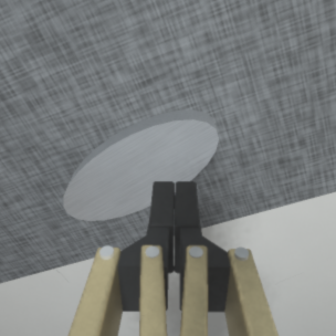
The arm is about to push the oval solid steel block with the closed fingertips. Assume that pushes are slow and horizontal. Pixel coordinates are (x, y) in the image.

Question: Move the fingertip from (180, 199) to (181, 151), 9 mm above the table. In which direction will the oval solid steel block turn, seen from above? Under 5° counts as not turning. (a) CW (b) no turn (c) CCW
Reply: c
